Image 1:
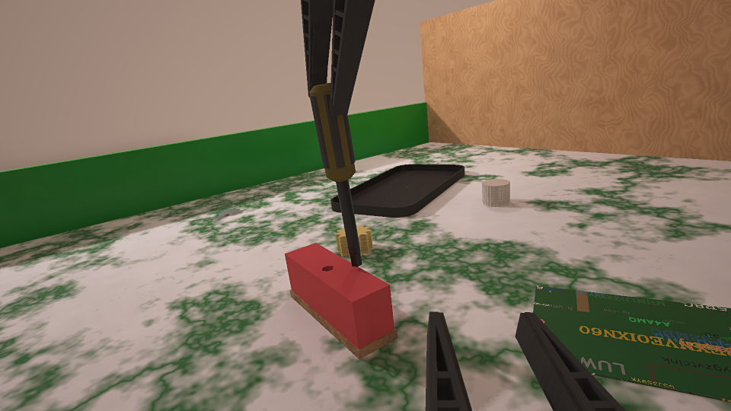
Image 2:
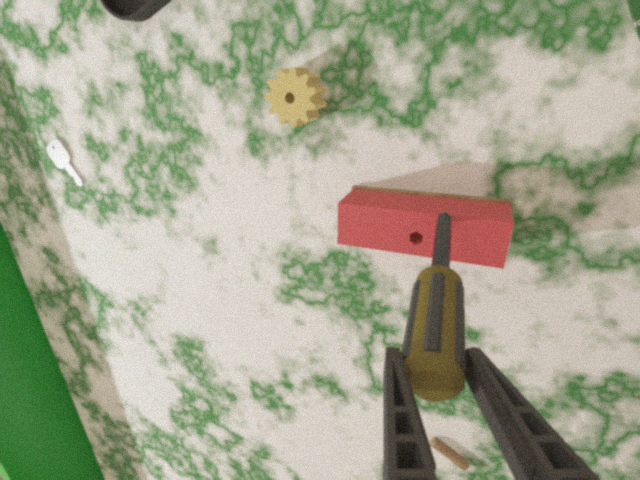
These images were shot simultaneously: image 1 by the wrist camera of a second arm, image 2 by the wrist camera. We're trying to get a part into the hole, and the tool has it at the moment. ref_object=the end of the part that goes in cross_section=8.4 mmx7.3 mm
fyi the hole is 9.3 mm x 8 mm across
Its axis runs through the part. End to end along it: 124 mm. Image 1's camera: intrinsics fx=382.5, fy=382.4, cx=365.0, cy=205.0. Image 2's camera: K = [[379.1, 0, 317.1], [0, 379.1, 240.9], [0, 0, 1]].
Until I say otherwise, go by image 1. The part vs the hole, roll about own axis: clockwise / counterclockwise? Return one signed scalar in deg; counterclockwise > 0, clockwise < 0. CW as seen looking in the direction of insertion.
-2
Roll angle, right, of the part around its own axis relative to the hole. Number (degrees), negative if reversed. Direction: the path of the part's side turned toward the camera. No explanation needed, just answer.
-2
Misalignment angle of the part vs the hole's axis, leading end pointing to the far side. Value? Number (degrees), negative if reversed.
5
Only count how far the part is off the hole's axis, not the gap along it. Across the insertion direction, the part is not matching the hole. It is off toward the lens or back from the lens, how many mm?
Toward the lens, 5.8 mm.
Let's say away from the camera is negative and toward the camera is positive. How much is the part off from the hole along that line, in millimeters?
+5.8 mm
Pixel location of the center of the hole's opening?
(327, 268)
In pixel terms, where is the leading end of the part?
(357, 264)
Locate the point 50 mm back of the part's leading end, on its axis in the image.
(345, 200)
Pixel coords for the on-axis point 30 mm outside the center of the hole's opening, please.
(321, 229)
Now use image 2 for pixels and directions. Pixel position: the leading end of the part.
(444, 218)
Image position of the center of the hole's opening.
(416, 238)
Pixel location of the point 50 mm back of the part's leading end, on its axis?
(440, 262)
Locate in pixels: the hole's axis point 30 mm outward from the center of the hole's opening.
(407, 258)
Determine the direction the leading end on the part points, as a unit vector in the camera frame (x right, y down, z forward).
[0.31, -0.47, 0.83]
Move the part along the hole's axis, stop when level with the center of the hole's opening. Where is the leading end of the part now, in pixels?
(444, 216)
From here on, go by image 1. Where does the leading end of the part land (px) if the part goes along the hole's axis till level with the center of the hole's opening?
(357, 267)
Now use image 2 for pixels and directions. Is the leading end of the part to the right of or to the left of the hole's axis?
Right
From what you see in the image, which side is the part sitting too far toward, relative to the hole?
The right
